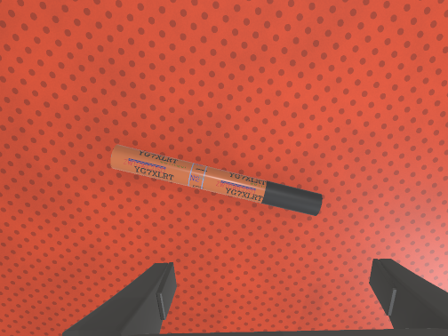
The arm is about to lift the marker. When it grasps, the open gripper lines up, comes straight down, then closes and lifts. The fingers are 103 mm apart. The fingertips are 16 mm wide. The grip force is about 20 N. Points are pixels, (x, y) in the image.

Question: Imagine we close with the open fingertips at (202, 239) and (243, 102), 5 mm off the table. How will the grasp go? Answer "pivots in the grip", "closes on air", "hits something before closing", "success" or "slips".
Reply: success
